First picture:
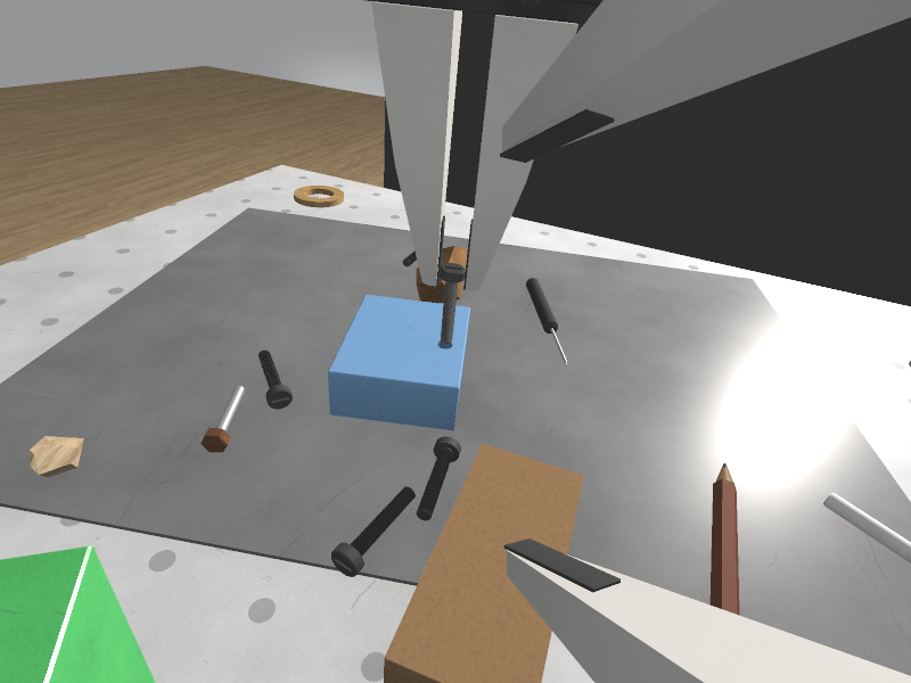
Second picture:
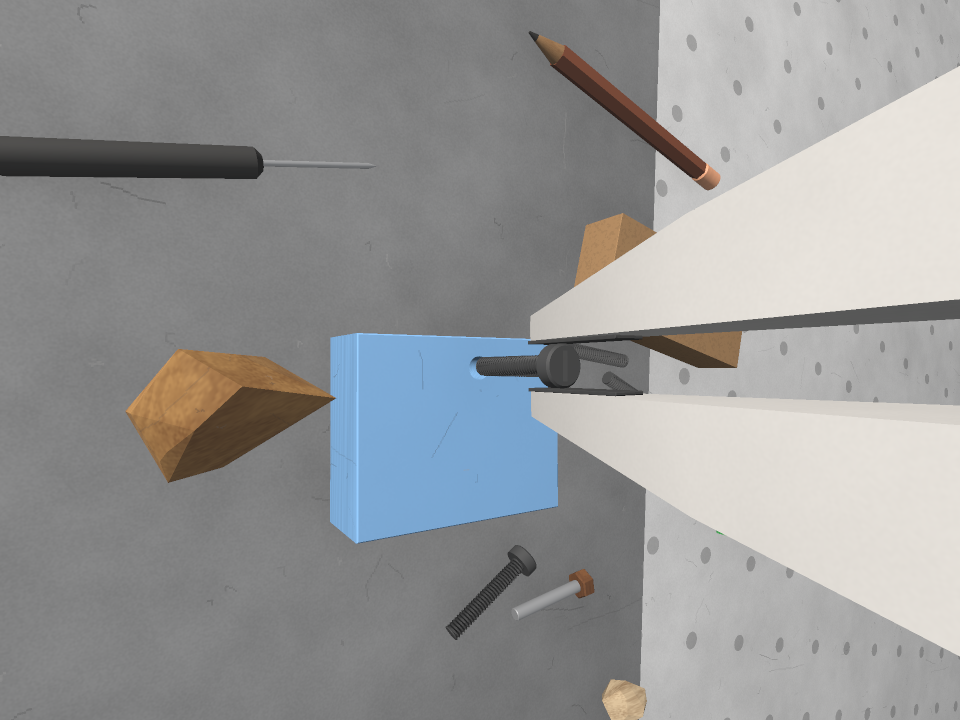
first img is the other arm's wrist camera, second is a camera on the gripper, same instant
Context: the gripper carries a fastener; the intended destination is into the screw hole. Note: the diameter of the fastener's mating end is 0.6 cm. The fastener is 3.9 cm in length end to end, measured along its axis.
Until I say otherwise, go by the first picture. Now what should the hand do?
It's lined up and straight, so slide it straight in.
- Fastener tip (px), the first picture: [446, 339]
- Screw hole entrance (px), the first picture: [444, 344]
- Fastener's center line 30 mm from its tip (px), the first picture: [451, 285]
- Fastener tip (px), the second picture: [483, 366]
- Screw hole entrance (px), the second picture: [479, 367]
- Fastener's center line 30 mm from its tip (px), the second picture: [543, 366]
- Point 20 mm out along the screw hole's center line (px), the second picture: [516, 367]
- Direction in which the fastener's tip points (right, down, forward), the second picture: [-0.53, 0.02, 0.85]
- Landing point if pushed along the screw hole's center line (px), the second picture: [478, 366]
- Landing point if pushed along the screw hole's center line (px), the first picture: [445, 344]
